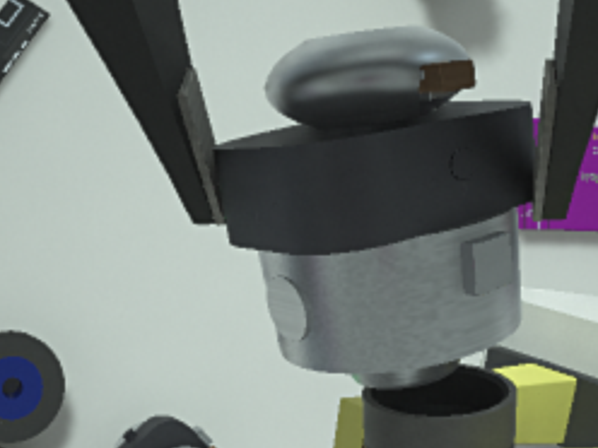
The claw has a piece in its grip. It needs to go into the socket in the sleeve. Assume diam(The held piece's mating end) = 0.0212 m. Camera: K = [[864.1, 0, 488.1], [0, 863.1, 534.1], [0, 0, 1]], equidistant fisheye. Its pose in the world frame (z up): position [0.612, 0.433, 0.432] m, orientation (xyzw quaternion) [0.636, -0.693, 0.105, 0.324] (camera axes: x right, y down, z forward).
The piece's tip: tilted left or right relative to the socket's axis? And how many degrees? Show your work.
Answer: Tip at [405, 367]
50 mm back along its center line: [370, 99]
If it were straight, that would be at [403, 96]
The difference has a component of 32.7 px left
At about 5.93 px/mm, that's 32.7 / 5.93 = 5.5 mm
Its rear end leans asin(5.5 / 50) = 6° that way, so its tip points right
Final answer: right, 6 degrees

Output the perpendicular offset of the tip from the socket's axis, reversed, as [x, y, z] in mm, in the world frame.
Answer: [-0.4, -4.4, 4.9]

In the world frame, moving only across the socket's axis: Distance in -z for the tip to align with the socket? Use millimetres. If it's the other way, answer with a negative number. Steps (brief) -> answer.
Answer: Move right ≈ 6.3 mm, along [0.01, -0.85, 0.52]
Move away from the camera ≈ -1.9 mm, along [0.22, -0.50, -0.83]
z: 6.3 × 0.52 + -1.9 × -0.83 = 4.9 mm
Final answer: -4.9

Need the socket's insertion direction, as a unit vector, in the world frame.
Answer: [-0.97, -0.13, -0.18]

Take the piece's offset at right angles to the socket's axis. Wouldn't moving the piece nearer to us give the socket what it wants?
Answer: Yes

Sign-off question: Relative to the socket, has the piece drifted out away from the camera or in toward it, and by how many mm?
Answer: Out away from the camera, 1.9 mm

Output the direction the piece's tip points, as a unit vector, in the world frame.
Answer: [-0.96, -0.23, -0.15]
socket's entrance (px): [439, 388]
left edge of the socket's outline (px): [374, 389]
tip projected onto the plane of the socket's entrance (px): [405, 385]
